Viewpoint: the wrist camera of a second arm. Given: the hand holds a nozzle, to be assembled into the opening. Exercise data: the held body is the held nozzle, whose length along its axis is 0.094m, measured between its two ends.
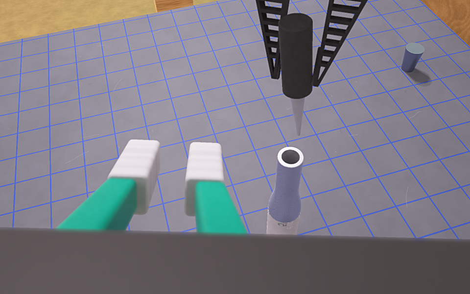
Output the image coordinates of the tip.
[298, 134]
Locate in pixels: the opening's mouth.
[290, 156]
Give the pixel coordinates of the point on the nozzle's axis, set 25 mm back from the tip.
[297, 109]
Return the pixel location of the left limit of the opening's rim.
[281, 155]
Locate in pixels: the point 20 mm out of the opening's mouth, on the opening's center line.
[292, 140]
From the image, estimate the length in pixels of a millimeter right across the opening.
1.3
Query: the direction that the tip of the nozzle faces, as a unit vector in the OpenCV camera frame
[0.13, 0.68, 0.73]
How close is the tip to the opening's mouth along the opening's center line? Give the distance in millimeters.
30 mm
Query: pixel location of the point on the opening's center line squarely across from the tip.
[293, 132]
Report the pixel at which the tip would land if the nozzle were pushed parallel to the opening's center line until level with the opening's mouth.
[295, 159]
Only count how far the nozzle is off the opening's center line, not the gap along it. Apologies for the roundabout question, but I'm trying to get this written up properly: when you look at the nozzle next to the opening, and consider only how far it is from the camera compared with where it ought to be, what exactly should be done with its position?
Move it farther from the camera
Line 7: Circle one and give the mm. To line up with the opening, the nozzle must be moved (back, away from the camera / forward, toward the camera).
Back, away from the camera, 2 mm
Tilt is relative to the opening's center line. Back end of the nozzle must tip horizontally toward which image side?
Right
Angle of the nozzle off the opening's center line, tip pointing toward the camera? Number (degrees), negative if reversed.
+3.0
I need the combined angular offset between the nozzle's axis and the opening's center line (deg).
7.2
